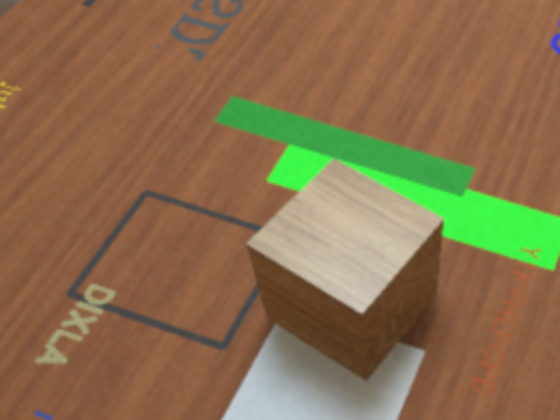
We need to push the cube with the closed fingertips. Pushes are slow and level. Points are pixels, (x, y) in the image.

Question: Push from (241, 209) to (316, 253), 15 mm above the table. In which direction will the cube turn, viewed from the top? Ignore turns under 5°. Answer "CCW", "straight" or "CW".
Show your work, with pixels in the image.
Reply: In the image, it goes mostly right.
The center of mass is at (350, 271).
The push's line passes through the center of mass.
Pushing right, through the center of mass, slides it with almost no turn.
Answer: straight
